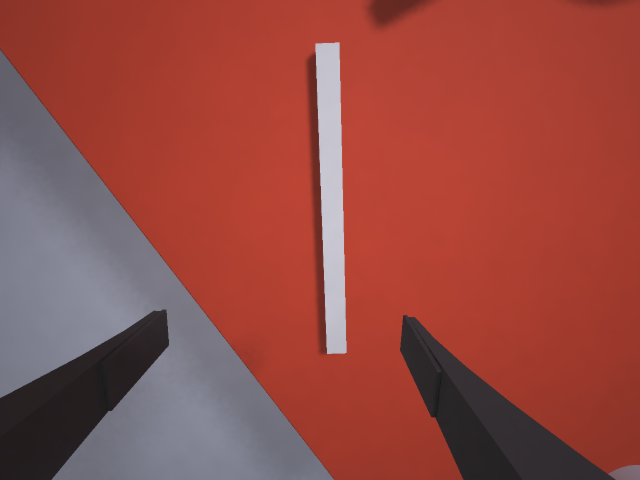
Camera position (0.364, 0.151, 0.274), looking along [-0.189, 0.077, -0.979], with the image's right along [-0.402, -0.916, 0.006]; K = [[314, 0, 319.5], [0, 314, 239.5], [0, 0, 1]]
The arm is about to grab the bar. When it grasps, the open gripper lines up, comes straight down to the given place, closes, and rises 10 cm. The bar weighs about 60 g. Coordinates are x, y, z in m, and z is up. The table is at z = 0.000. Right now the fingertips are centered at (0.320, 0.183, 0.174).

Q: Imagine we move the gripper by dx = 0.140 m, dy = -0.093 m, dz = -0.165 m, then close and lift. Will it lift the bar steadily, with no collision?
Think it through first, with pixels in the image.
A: Open fingertips: (287, 19) and (394, 23)
Their height above the table: 0.009 m
Way in: clear.
Between the pads: nothing. They close 0.010 m to the side of it.
Answer: No

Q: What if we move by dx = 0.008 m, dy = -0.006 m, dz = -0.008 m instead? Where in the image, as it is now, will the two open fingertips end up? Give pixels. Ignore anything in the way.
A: (182, 292) and (404, 297)

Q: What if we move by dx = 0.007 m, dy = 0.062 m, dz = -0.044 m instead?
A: (93, 320) and (257, 324)
